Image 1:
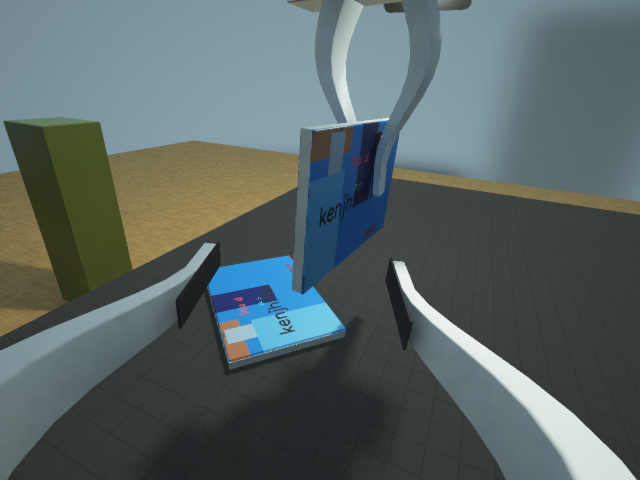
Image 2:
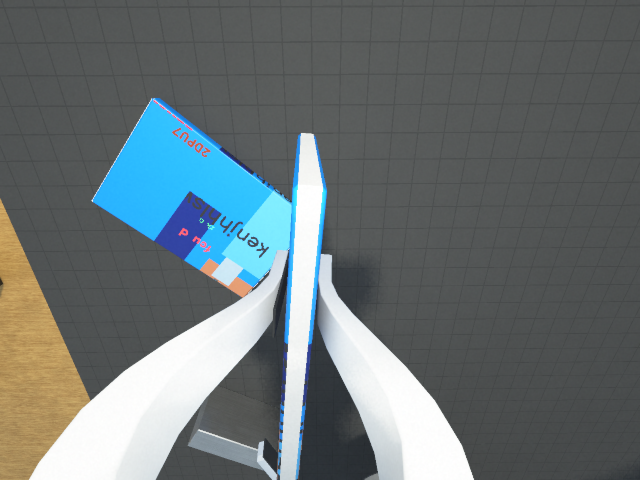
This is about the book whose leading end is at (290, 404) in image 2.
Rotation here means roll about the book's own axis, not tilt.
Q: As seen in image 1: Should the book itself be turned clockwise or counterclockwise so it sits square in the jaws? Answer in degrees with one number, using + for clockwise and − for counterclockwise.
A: -5
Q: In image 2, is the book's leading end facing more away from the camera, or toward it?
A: Away
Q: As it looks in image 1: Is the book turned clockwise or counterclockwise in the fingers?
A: Clockwise
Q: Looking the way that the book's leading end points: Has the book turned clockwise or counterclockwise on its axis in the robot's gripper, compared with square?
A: Counterclockwise
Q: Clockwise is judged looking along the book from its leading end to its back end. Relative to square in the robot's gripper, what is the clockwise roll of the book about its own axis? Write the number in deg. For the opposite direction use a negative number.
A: 5
